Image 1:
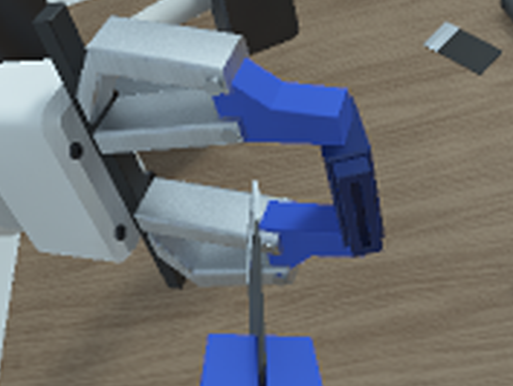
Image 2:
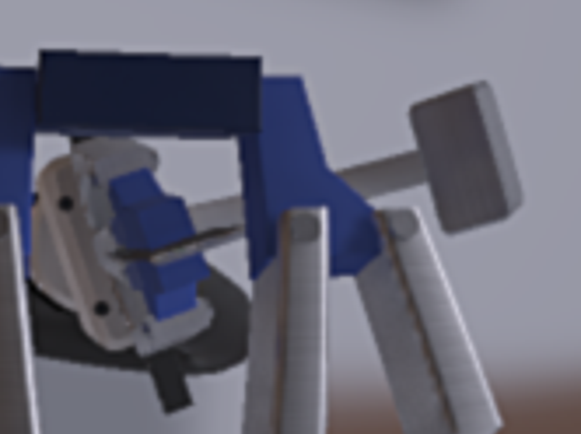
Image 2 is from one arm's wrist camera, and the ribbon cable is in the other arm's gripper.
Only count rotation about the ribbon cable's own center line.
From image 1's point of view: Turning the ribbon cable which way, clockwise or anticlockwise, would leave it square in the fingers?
clockwise
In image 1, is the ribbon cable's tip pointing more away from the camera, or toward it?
away
